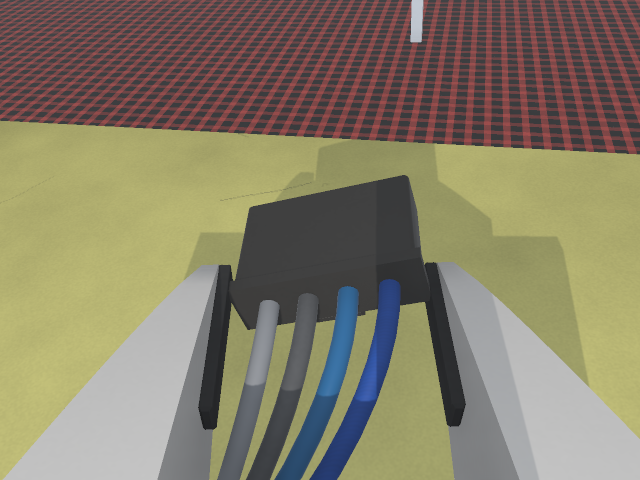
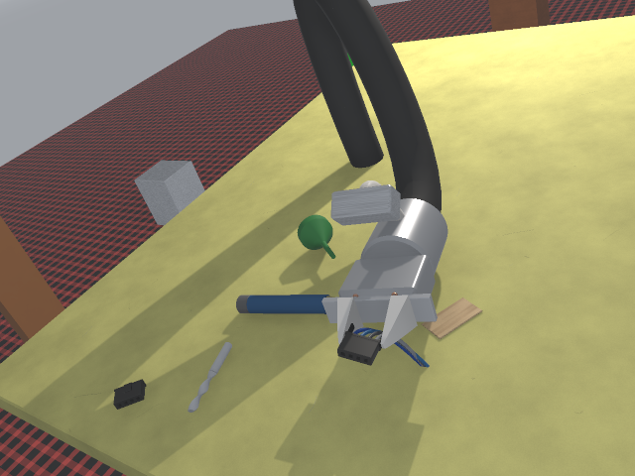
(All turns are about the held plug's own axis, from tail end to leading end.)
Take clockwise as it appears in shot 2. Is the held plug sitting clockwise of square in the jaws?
yes
